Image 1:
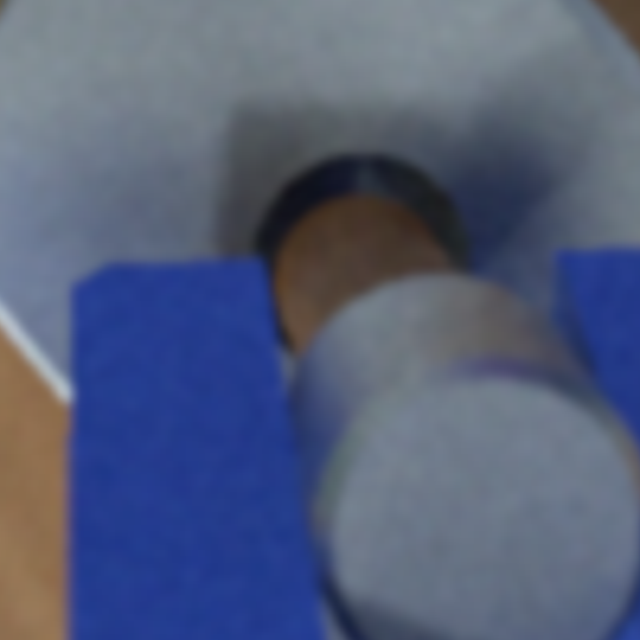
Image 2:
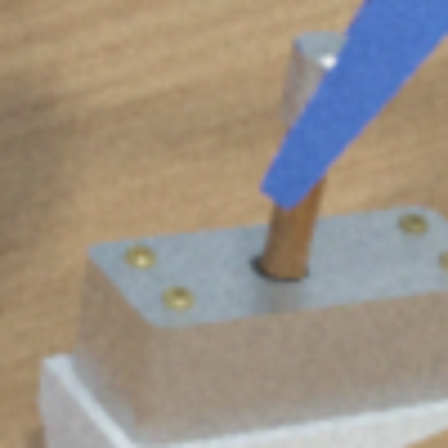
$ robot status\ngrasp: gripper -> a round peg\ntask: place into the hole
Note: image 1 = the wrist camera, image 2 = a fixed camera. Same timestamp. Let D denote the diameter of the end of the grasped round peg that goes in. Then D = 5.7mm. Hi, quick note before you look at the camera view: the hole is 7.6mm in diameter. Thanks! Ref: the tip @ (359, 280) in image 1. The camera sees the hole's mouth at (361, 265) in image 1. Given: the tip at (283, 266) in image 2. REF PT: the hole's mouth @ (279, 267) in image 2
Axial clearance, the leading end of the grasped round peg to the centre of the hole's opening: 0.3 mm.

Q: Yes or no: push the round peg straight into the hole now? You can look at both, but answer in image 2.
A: No. Swing the round peg's tail end 3 degrees to the left, pivoting on its tip. Then slide it straight in.
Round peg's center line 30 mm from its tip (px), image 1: (486, 533)
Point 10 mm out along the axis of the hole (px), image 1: (396, 319)
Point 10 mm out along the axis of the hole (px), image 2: (291, 195)
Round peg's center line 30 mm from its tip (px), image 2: (331, 47)
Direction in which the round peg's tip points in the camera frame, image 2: [-0.23, 0.86, 0.45]
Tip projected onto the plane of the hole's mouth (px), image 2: (282, 268)
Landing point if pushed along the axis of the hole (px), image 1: (359, 279)
